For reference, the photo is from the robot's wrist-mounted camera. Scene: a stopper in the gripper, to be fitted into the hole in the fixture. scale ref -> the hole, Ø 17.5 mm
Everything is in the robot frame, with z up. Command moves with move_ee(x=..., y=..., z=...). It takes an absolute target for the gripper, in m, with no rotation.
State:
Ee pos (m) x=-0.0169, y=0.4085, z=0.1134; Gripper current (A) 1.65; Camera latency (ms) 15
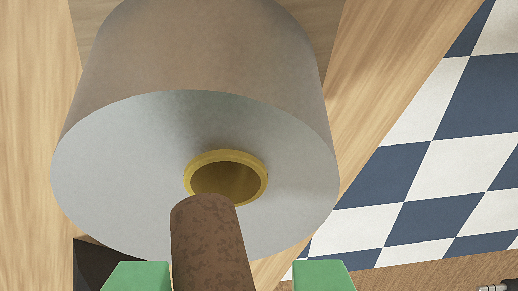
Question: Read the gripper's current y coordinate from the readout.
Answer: 0.4085 m
